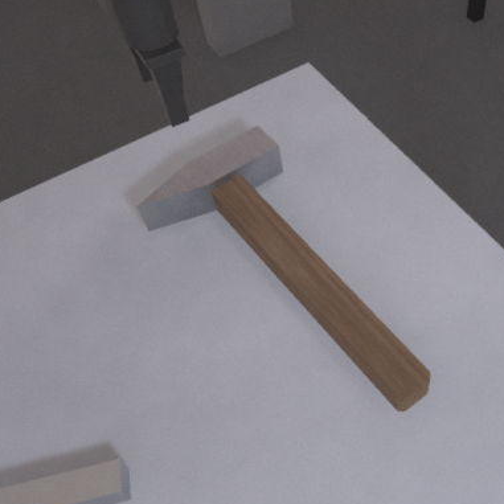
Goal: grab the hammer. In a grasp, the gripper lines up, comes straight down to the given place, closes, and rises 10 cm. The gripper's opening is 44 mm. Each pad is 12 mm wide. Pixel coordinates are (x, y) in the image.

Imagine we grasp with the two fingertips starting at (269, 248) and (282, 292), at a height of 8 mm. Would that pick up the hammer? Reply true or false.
false
